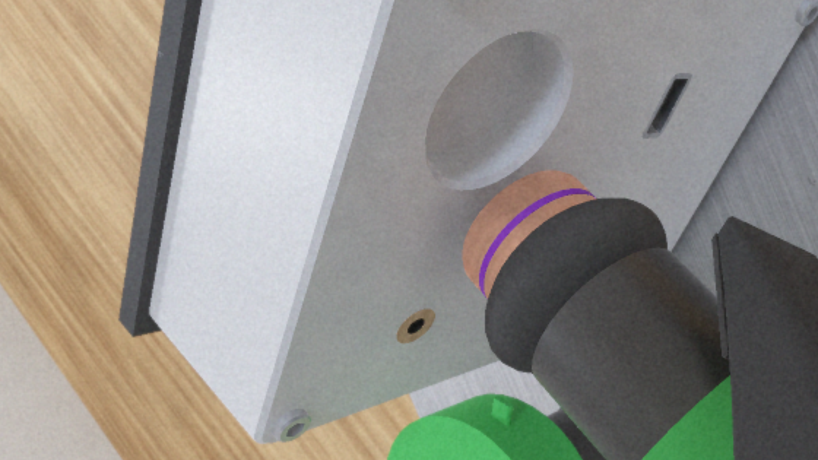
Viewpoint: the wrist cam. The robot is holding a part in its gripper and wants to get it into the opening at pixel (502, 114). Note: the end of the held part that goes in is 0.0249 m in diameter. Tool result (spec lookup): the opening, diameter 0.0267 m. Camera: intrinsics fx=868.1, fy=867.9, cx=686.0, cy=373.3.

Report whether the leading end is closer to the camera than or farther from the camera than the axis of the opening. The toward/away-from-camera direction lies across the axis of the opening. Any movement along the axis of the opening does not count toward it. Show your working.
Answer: Leading end at [521, 226], opening at [502, 114]
Gap along the axis ≈ 6.4 mm
Pushed straight in, it lands at [497, 202]
Its miss has a component of 56.0 px farther from the camera
Scale that way ≈ 3.45 px/mm
Offset = 56.0 / 3.45 = 16.2 mm
Answer: Farther
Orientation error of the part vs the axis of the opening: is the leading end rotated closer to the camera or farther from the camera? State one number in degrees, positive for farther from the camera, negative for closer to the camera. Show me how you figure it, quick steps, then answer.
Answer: If it were straight, the part would be seen about 61° from end-on
It's seen about 59° from end-on
Its tail end leans 61 - 59 = 2° closer to the camera, so its leading end points farther from the camera
Answer: 2
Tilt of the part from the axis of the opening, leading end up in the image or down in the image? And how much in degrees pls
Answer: 3° up
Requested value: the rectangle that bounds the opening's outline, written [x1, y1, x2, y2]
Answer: [430, 35, 568, 185]
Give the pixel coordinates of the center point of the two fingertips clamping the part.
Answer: [674, 377]
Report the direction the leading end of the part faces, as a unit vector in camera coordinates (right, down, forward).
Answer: [-0.66, -0.70, 0.29]
